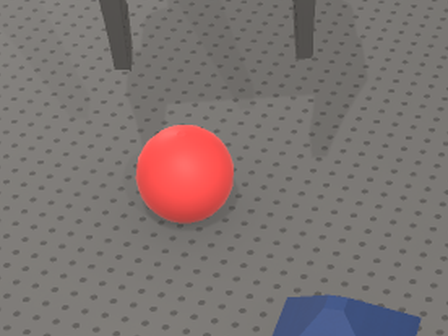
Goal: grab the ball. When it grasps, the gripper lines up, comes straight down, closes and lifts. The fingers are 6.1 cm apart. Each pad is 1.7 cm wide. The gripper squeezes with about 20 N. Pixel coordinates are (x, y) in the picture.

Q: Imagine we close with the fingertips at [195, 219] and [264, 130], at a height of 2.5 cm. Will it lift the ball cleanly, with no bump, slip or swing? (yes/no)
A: no
